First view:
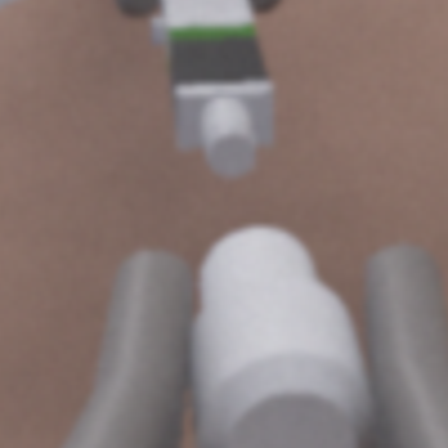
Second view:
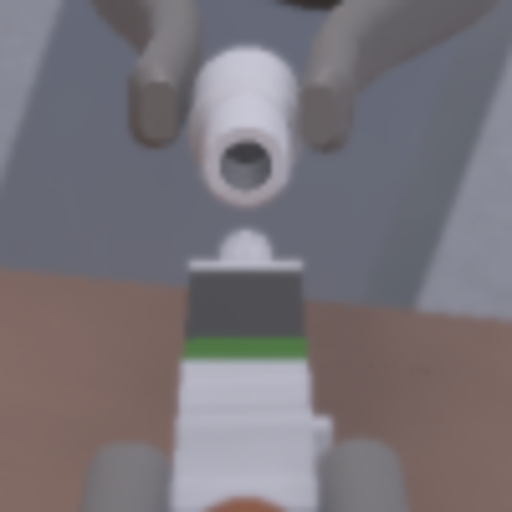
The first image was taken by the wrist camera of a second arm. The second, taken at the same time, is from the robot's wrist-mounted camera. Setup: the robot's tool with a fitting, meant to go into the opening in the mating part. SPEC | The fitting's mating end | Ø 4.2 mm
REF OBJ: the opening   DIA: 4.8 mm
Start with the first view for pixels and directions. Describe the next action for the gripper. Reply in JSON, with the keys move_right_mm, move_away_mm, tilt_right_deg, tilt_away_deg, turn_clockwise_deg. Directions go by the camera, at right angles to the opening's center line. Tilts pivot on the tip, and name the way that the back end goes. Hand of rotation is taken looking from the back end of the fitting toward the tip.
{"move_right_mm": 0.0, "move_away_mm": 0.0, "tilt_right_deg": 0, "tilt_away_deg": 0, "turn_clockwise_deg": 0}
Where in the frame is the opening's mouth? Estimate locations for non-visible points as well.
[257, 279]
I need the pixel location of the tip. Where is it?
[232, 154]
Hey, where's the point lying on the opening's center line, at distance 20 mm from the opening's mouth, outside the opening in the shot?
[236, 175]
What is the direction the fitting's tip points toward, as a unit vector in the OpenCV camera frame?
[0.19, 0.23, -0.95]
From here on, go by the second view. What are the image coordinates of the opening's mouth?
[245, 166]
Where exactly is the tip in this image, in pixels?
[245, 255]
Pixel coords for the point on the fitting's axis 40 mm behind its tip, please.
[244, 470]
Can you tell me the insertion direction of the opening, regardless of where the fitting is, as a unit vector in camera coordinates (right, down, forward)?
[-0.08, -0.21, 0.97]
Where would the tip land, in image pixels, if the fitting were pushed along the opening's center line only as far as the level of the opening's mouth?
[245, 166]
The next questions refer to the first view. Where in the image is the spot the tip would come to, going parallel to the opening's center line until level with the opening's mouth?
[257, 279]
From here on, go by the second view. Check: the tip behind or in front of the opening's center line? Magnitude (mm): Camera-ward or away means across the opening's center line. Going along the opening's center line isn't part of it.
0.0 mm
